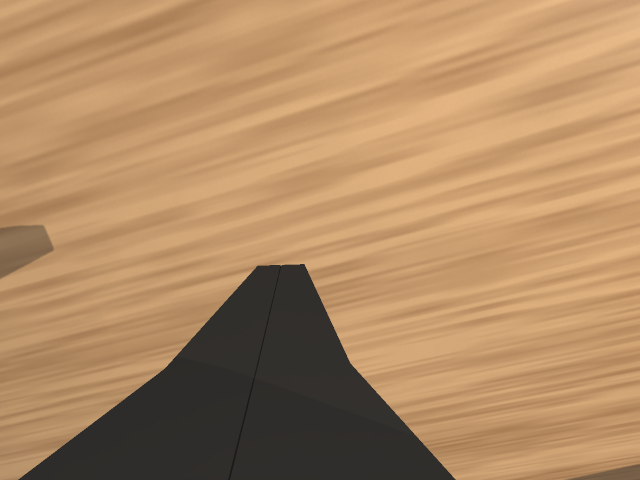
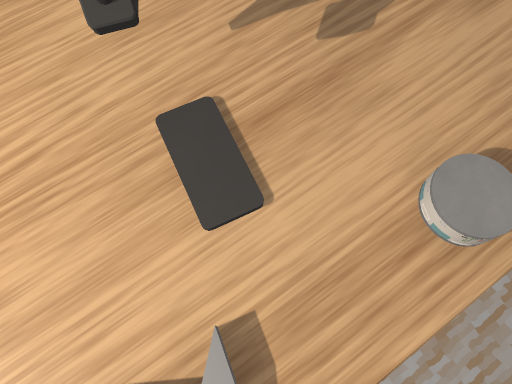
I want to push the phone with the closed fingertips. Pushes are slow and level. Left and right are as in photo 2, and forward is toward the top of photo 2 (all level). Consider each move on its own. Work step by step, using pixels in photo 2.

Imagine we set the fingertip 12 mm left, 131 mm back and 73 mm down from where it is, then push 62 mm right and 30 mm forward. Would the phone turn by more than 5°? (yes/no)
Center of mass: (208, 160)
Path: (127, 173) to (188, 147)
Looking along the push, its line passes 22 mm left of the center of mass.
Pushing on the left turns it clockwise.
Answer: yes

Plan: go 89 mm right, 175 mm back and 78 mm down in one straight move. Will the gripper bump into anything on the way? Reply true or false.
Path of the gripper's tip: (132, 22) to (222, 214)
Height above the table: 77 mm to 0 mm
After 187 mm, a finger hits the phone at (211, 189).
Answer: true

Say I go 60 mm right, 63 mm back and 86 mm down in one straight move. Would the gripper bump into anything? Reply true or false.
Path of the gripper's tip: (132, 22) to (200, 122)
Height above the table: 77 mm to -8 mm
After 98 mm, a finger hits the phone at (189, 108).
Answer: true

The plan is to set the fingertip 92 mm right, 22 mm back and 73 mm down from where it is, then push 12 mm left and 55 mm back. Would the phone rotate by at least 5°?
Center of mass: (208, 160)
Path: (229, 85) to (217, 127)
The line of the push goes through the center of mass.
The fingertip meets that side 52° from head-on, so it slides along it, and the force ends up right of the center of mass.
That turns it counterclockwise.
Answer: Yes

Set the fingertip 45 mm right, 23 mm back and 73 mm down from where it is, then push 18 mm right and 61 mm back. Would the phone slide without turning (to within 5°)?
Center of mass: (208, 160)
Path: (188, 85) to (201, 133)
Looking along the push, its line passes 1 mm left of the center of mass.
That leaves almost no lever to turn it.
Answer: Yes.
